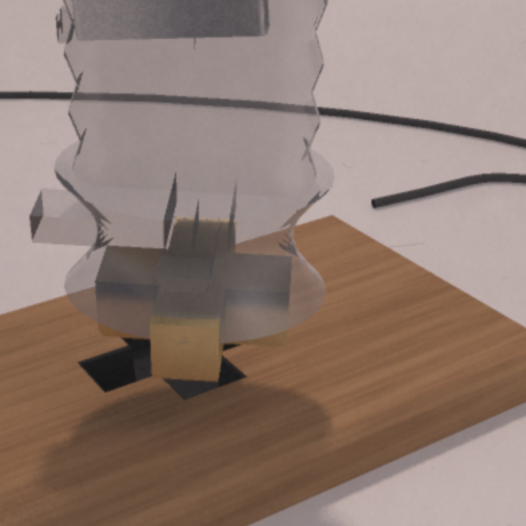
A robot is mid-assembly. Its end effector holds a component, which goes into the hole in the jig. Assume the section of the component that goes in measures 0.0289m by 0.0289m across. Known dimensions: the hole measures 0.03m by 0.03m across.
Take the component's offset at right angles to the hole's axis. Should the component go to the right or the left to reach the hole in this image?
The left

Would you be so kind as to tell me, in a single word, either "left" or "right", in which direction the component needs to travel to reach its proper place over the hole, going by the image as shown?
left

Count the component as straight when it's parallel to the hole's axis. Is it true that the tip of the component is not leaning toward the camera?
Yes

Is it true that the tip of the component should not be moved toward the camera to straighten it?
No

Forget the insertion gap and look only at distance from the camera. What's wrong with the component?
Too close to the camera.

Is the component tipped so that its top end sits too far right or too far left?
right

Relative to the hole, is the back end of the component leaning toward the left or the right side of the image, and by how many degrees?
Toward the right side, 4 degrees

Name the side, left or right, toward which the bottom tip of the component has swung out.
left

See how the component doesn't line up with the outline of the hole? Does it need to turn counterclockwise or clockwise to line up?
counterclockwise

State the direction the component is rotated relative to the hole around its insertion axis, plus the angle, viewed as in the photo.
clockwise, 35°

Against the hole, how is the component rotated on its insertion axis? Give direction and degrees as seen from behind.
Clockwise 35°
